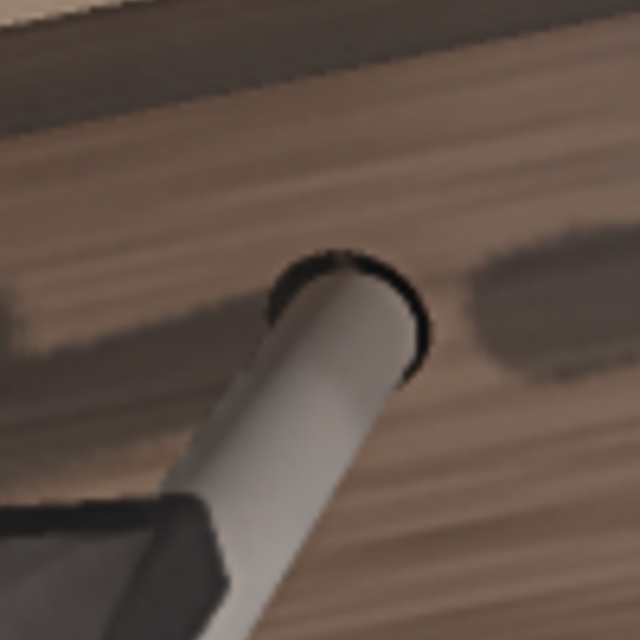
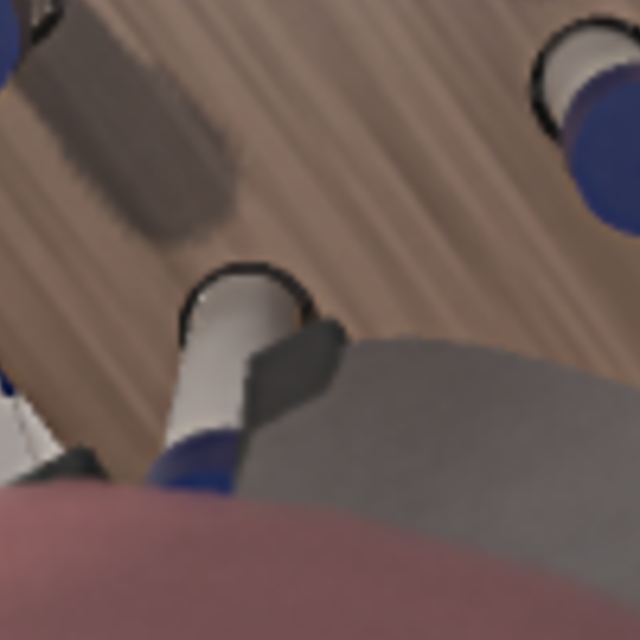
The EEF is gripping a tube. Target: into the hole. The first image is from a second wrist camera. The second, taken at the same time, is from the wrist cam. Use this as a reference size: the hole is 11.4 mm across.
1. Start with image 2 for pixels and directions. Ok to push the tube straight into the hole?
Yes. It's lined up and straight, so guide it straight in.
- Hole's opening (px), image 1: x=349, y=324
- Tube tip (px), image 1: x=356, y=324
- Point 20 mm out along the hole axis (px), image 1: x=262, y=456
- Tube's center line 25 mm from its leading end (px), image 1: x=245, y=493
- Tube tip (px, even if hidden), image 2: x=245, y=325
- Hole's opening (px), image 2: x=249, y=330
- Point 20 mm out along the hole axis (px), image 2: x=243, y=397
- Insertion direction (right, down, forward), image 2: [-0.03, -0.19, 0.98]
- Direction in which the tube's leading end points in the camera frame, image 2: [-0.03, -0.19, 0.98]
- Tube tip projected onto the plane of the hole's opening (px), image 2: x=245, y=325
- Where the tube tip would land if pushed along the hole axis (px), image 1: x=357, y=323
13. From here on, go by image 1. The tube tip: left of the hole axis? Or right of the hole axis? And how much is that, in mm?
Right, 0.6 mm
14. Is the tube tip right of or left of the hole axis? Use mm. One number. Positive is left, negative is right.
-0.6
